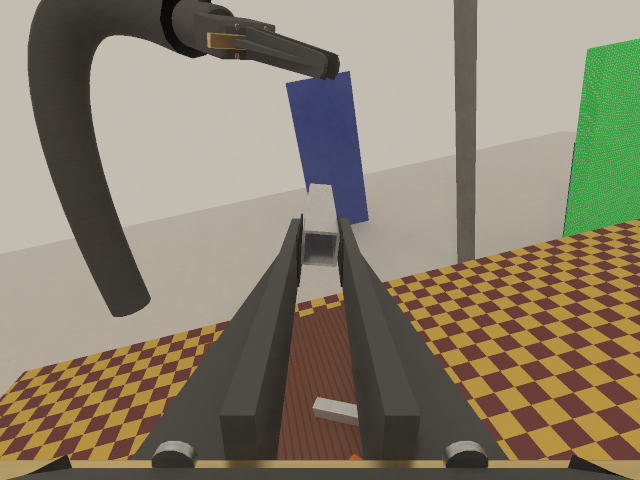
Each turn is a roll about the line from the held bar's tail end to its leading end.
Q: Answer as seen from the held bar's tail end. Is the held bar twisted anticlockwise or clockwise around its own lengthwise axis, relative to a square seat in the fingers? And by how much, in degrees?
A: clockwise, 5°
